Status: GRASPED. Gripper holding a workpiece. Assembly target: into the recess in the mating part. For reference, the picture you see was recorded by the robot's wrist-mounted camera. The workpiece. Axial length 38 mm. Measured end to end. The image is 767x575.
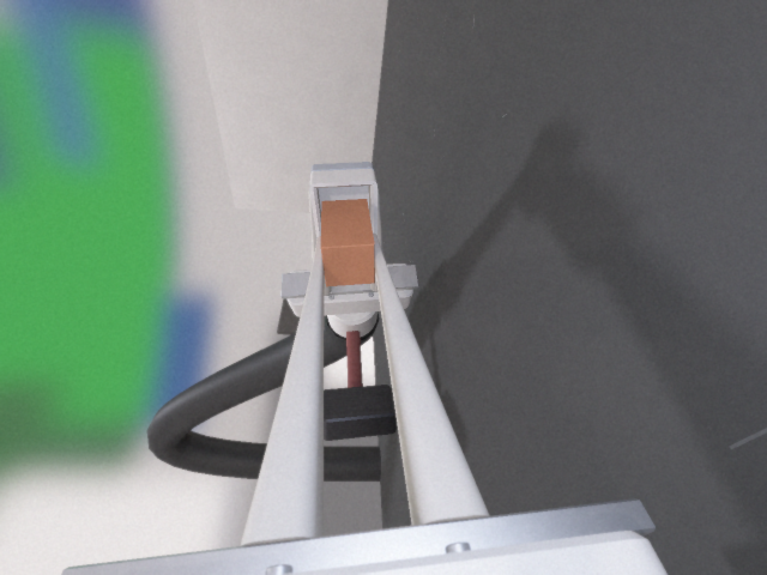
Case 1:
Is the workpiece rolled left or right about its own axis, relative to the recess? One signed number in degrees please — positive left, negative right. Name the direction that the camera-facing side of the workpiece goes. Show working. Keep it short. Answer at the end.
Across its tip, its midline runs from x=325, y=220 to x=366, y=217
Matched to the recess, that would run from x=325, y=220 to x=366, y=217
So it's rolled about 0°
Answer: 0
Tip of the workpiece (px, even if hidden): x=345, y=218
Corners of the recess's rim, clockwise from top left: x=316, y=189, x=370, y=187, x=371, y=232, x=322, y=235
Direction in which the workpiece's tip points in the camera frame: [-0.10, -0.68, 0.73]
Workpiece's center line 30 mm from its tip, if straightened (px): x=348, y=255
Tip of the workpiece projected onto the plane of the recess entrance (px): x=345, y=212
